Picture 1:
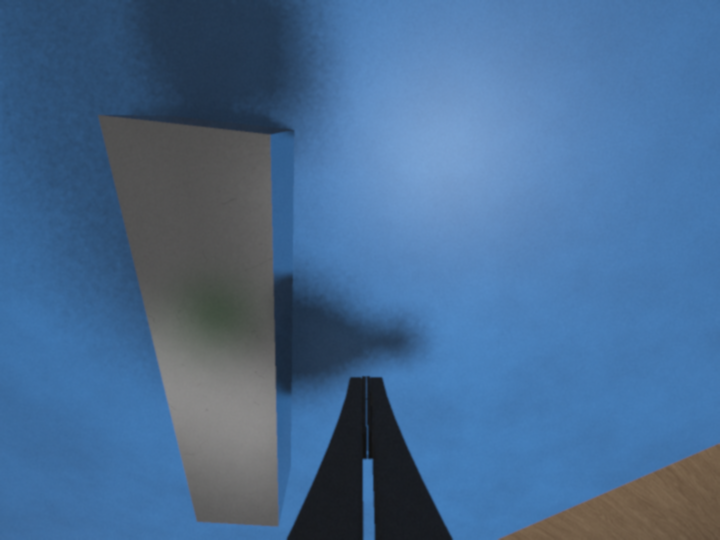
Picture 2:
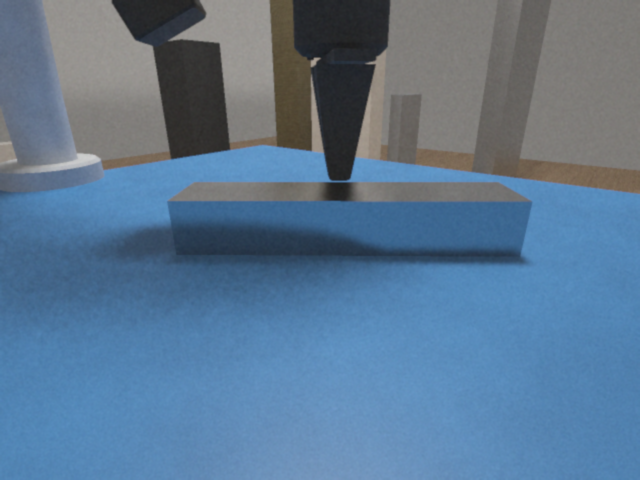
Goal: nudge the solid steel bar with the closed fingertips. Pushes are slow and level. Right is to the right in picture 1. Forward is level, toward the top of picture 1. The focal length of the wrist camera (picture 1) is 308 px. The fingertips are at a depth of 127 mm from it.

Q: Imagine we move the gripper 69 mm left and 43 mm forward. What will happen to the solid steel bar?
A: It slides, and turns counterclockwise by about 25° (seen from above).

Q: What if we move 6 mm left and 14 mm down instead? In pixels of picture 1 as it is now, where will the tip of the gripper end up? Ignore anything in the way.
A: (353, 364)

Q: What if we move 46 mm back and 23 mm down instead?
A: (364, 417)

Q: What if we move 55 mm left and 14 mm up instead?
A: (217, 417)
